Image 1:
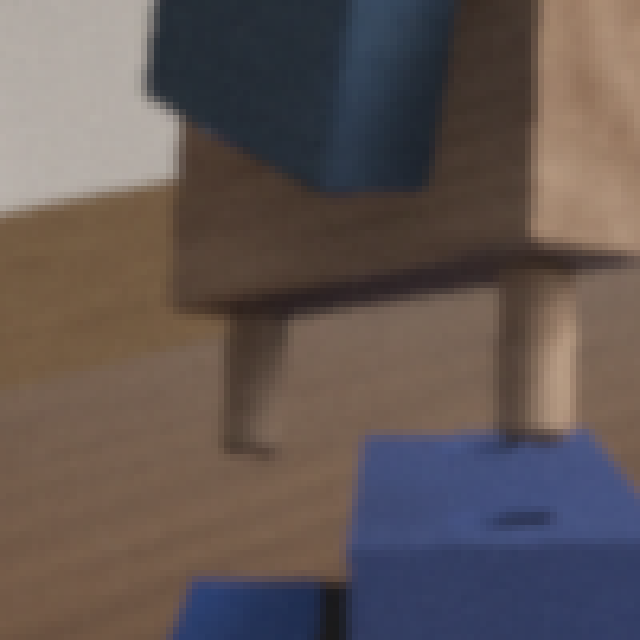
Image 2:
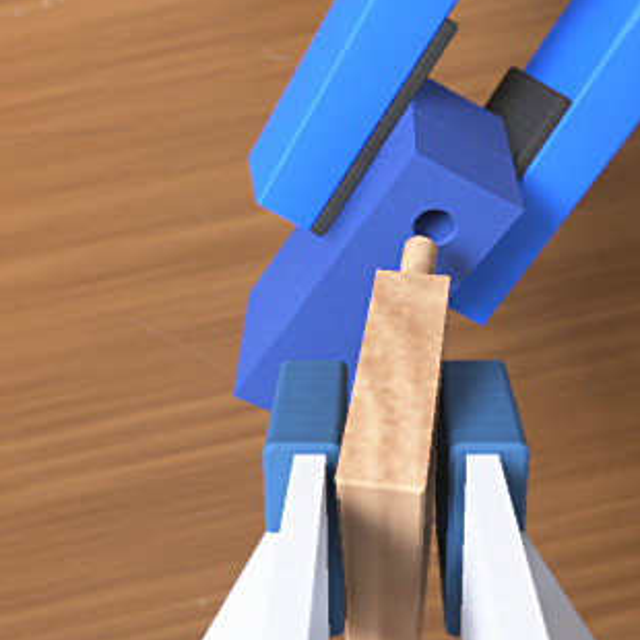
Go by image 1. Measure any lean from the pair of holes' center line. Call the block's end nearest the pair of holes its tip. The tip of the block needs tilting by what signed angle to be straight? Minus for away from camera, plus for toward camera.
-10°

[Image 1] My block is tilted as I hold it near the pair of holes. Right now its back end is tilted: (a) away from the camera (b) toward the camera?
a

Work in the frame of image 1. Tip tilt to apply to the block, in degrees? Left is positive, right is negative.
-4°

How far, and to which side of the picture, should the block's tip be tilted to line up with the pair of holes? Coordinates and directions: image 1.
4° to the right

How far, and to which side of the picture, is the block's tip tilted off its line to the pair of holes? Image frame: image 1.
4° to the left

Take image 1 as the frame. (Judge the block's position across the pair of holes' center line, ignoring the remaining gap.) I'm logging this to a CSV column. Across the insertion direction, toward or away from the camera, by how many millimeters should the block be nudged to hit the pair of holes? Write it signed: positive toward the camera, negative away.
-2

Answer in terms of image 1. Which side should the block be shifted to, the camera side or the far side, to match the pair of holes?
The far side, 2 mm.

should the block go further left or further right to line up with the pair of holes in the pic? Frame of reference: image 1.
further right

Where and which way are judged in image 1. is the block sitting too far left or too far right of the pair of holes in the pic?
too far left
